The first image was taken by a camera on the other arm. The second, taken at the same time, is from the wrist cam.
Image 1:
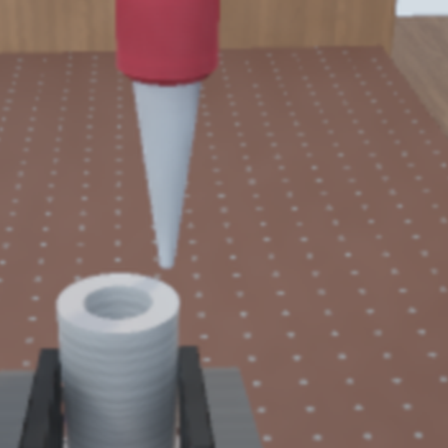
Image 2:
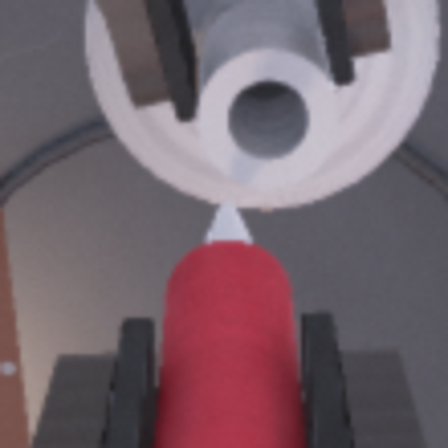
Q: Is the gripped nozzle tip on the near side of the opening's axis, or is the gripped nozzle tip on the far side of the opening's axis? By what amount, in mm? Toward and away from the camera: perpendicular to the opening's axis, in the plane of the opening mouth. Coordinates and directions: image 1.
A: Far side, 7 mm

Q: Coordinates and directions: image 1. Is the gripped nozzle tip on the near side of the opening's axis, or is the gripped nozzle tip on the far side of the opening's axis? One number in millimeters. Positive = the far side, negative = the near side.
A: 7

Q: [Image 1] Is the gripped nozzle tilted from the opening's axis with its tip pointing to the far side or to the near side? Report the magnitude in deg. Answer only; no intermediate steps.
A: 0 deg

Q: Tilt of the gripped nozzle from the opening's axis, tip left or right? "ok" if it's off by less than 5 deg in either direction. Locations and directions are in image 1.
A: ok

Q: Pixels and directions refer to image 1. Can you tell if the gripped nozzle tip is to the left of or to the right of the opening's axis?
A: Right
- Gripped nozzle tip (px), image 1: x=167, y=264
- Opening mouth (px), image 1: x=117, y=302
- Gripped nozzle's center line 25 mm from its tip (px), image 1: x=167, y=46
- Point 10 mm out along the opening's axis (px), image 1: x=115, y=219
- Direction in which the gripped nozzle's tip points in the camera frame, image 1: [0.01, 0.83, 0.56]
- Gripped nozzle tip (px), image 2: x=227, y=208
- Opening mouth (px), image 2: x=268, y=120
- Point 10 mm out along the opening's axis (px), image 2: x=270, y=151
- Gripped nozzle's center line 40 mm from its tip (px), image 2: x=229, y=383
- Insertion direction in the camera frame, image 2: [0.00, -0.43, 0.90]
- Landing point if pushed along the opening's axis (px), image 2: x=227, y=206
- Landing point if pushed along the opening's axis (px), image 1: x=167, y=270
